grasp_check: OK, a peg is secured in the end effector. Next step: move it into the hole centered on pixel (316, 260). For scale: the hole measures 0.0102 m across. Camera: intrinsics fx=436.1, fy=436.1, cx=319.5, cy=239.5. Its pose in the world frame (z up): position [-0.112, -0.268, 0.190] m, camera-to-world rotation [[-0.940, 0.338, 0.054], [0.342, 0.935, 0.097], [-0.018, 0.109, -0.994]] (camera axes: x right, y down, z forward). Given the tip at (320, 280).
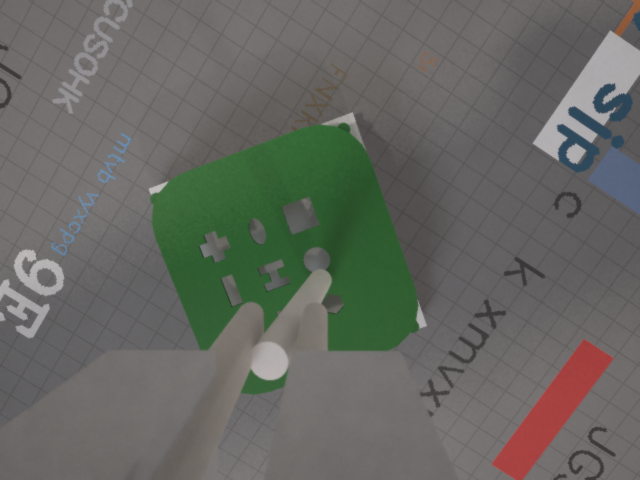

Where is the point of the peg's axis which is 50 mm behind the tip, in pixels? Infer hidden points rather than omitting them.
(293, 322)

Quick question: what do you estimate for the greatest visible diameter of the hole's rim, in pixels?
27 px

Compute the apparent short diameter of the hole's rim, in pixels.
26 px

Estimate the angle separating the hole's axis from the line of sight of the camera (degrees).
9.1°

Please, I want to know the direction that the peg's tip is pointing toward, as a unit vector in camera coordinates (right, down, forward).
[0.15, -0.14, 0.98]

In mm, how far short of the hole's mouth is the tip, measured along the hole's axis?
Can't tell exactly when looking along the axis: roughly 0 to 9 mm. A look from the side would help.

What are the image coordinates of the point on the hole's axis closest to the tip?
(316, 260)

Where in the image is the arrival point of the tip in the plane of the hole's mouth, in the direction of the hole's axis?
(320, 279)

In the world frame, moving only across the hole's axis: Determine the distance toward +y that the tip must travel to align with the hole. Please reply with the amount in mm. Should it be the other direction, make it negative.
-7.4

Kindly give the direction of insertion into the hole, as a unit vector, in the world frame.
[0.00, 0.00, -1.00]

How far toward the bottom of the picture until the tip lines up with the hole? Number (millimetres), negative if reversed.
-7.4

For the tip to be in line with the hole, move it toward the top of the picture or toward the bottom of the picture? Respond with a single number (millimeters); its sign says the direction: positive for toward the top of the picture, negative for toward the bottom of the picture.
+7.4

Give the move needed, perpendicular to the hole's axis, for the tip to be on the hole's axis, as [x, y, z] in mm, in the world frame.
[-1.2, -7.4, 0.0]

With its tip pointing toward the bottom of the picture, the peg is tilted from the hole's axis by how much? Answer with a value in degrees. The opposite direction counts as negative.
-1.6
